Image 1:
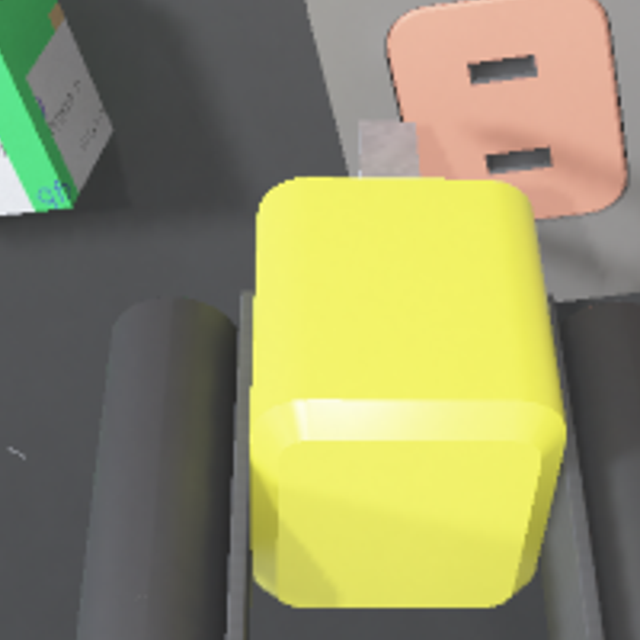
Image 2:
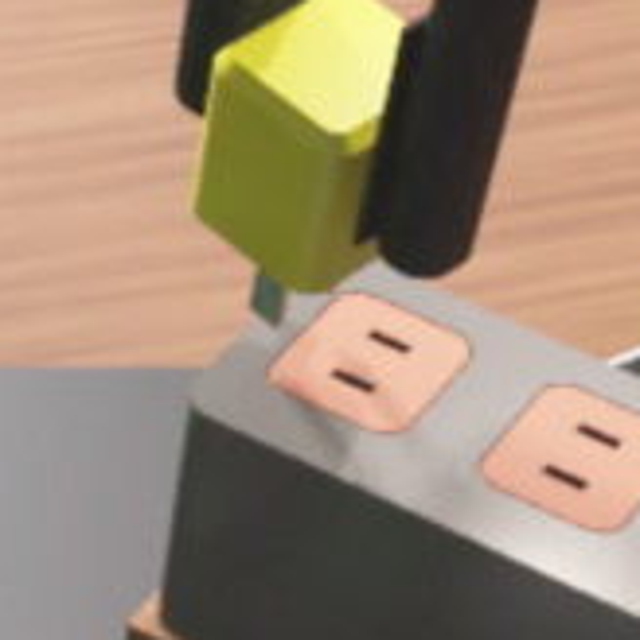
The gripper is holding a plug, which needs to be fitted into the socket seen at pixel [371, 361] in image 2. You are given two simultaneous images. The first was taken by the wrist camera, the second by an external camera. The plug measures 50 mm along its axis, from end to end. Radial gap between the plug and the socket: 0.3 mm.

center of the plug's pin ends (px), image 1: (383, 167)
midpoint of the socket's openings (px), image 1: (511, 116)
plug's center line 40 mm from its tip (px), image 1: (398, 446)
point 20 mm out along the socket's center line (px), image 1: (514, 223)
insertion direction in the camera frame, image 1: [0.09, -0.58, 0.81]
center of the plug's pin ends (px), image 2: (292, 301)
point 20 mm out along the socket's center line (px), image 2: (391, 260)
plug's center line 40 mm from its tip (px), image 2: (332, 109)
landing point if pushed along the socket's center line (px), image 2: (287, 328)
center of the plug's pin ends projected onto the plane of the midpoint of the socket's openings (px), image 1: (386, 140)
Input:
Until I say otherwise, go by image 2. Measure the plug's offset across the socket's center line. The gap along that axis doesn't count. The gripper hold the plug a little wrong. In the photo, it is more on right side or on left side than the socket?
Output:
Left side
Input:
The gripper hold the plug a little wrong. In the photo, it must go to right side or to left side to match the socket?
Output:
Right side
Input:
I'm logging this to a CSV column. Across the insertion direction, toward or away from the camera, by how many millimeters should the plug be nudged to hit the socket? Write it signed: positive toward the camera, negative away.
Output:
4.5
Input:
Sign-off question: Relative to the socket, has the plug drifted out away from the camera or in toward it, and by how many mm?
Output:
Out away from the camera, 4.5 mm
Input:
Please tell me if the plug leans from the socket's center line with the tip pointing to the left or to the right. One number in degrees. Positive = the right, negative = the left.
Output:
-1
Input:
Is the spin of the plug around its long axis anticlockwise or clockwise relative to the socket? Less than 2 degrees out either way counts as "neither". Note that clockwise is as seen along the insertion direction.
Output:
clockwise
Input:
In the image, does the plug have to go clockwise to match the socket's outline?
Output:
No.
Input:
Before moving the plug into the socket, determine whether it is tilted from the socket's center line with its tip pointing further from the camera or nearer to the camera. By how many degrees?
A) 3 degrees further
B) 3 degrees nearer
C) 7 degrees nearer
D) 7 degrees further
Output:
D
